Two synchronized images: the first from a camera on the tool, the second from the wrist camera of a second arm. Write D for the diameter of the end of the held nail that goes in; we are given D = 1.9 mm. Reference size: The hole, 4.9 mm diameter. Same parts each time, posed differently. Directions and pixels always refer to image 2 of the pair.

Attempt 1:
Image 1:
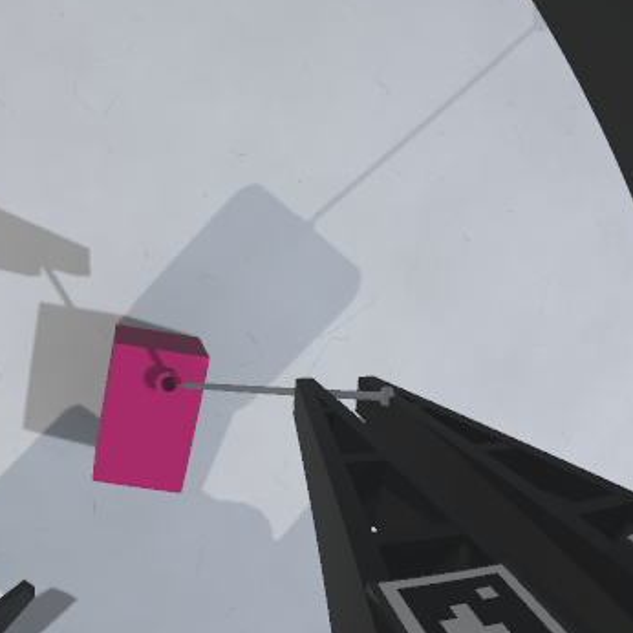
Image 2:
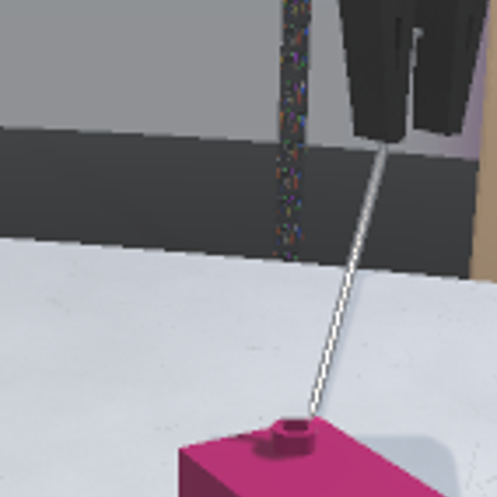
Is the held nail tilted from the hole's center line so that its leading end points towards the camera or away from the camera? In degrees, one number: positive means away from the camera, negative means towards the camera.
-31
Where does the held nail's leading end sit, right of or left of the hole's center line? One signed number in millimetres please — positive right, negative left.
+3
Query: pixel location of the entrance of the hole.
[294, 426]

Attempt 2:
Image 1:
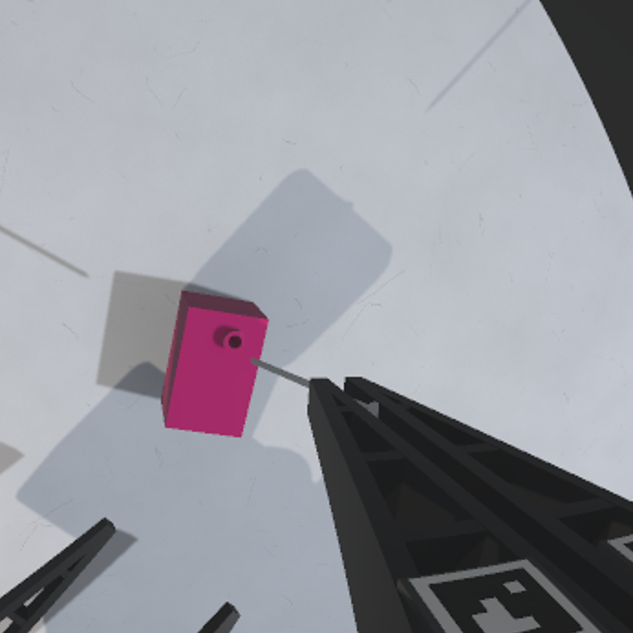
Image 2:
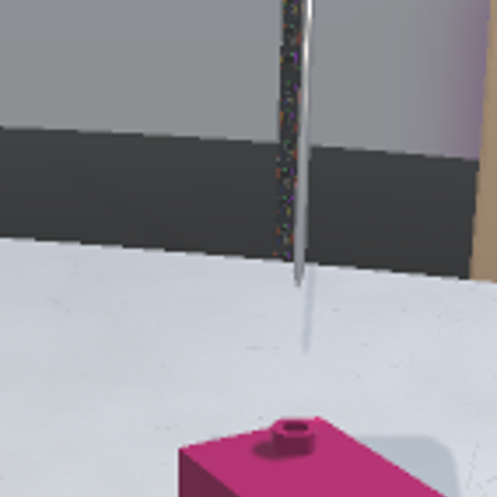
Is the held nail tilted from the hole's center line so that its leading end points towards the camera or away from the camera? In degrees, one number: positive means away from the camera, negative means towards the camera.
-13
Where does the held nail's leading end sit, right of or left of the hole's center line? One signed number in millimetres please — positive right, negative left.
0
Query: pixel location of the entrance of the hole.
[294, 426]

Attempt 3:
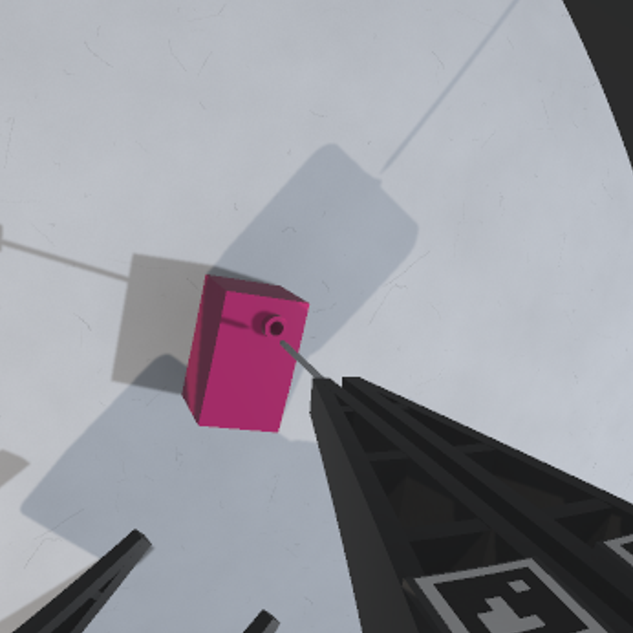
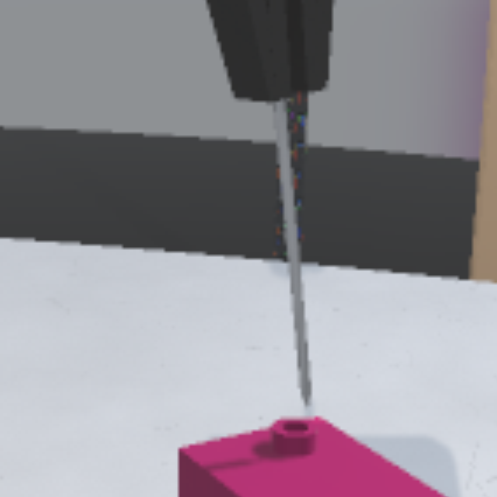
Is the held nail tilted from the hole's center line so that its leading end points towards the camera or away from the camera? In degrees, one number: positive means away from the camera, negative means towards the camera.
+2
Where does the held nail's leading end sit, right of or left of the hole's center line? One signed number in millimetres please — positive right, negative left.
+2
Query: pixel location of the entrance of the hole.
[294, 426]
